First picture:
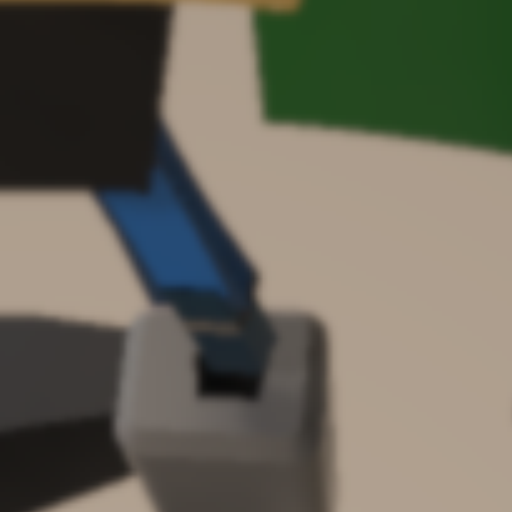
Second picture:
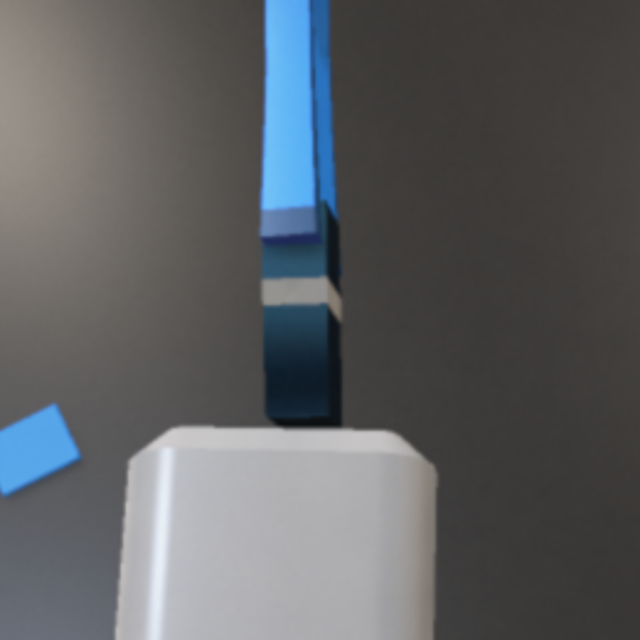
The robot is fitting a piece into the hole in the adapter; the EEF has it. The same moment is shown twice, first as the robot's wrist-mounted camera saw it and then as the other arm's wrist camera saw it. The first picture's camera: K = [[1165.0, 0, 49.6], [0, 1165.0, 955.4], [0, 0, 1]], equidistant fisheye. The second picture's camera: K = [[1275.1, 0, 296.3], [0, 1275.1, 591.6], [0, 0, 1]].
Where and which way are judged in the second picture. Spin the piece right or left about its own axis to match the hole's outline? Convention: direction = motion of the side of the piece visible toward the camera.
Right

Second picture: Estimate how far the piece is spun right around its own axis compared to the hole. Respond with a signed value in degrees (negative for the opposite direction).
-8

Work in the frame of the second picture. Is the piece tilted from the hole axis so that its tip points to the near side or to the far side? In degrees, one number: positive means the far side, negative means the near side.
+11

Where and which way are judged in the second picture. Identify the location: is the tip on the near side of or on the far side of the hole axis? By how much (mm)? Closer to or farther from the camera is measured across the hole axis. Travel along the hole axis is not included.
Far side, 1.7 mm

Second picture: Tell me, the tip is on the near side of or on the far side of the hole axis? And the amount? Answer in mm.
Far side, 1.7 mm

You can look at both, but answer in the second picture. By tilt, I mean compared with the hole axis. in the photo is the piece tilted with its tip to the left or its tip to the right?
right

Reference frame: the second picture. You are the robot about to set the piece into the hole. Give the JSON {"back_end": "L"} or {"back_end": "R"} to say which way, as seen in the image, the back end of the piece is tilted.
{"back_end": "L"}
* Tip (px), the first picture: (242, 355)
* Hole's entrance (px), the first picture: (230, 376)
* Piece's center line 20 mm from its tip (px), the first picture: (173, 235)
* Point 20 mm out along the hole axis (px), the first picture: (204, 271)
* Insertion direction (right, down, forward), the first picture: [0.25, 0.00, 0.97]
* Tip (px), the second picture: (305, 424)
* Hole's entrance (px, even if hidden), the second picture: (301, 481)
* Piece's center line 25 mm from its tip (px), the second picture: (300, 68)
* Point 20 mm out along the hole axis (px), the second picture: (313, 210)
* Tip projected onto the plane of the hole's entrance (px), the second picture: (302, 489)
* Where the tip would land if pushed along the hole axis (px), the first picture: (246, 377)

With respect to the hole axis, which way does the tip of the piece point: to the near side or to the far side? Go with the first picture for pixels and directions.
Near side
